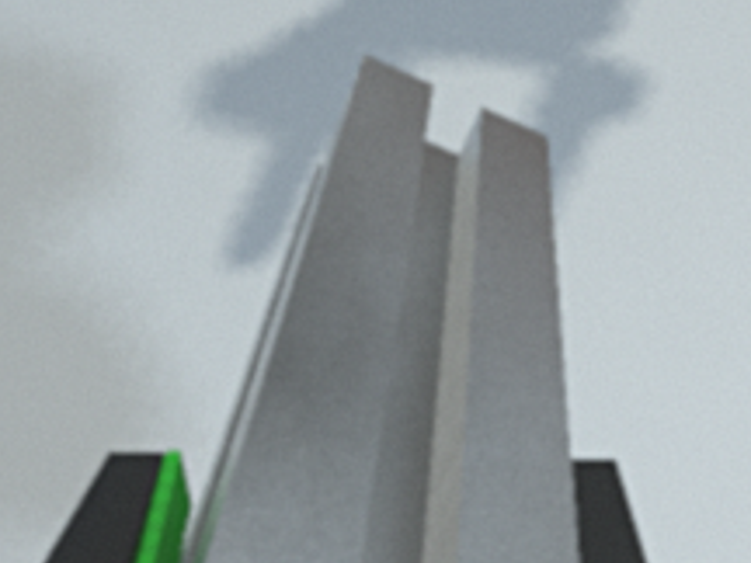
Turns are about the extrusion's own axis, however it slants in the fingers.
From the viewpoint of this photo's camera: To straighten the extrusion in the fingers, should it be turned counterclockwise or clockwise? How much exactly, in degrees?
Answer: Counterclockwise, 24°
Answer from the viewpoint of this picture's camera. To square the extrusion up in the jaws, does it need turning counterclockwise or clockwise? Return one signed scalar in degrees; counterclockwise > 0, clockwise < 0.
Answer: 24
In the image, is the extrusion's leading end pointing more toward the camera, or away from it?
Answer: Away
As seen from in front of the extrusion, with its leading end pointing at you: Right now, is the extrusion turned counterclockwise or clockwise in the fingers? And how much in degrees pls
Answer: Counterclockwise, 24°
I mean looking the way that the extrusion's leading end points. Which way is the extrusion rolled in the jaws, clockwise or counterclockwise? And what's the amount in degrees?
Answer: Clockwise, 24°
